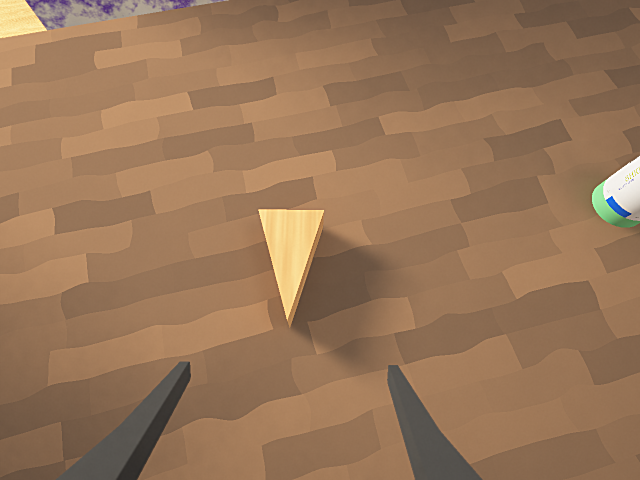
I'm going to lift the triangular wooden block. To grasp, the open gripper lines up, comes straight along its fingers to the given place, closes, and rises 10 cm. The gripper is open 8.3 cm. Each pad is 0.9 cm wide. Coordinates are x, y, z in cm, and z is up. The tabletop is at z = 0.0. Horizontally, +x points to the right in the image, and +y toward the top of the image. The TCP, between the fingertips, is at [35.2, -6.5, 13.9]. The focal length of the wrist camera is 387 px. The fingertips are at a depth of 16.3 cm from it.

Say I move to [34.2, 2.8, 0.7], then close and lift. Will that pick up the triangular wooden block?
Yes

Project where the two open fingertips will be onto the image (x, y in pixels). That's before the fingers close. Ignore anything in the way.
[238, 259] and [339, 261]

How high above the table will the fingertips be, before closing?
0.7 cm
